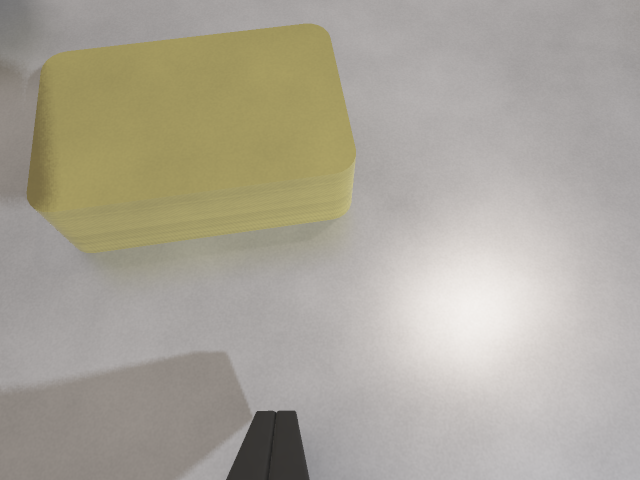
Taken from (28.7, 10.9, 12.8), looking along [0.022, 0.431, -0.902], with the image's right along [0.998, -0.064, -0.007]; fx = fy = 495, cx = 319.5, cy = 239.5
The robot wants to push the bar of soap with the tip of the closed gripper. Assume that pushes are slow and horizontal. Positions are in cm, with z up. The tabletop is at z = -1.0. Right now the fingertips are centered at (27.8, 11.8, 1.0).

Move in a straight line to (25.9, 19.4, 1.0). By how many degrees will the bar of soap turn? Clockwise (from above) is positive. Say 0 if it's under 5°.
0
